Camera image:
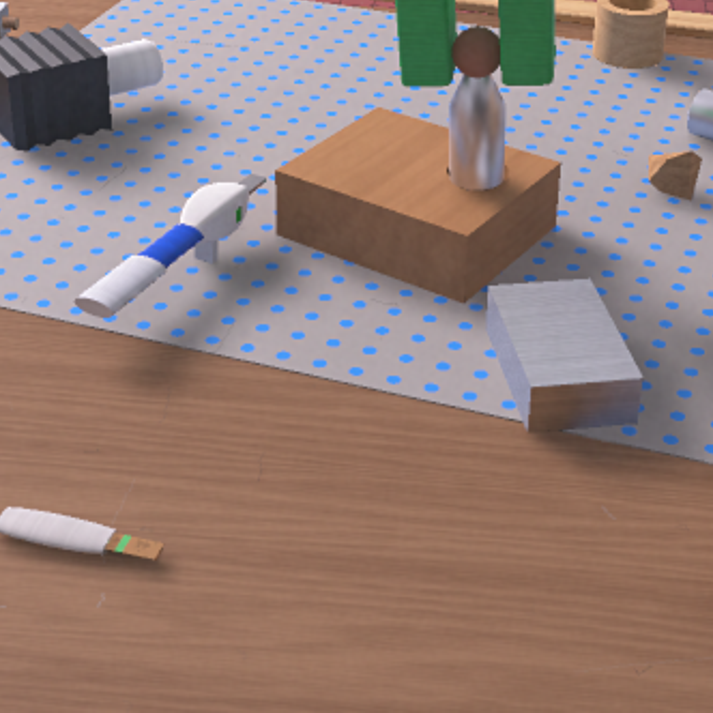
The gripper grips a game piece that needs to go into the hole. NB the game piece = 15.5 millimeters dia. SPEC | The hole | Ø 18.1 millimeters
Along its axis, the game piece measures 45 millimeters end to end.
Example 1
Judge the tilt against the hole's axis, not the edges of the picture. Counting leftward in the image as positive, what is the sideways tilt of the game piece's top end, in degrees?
3°

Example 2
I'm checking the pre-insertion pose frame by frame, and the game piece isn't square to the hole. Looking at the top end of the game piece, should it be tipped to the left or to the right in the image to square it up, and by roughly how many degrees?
To the right, about 3°

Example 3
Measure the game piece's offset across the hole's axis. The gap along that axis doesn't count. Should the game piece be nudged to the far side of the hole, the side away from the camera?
Yes

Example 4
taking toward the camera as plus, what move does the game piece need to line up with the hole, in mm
-7 mm
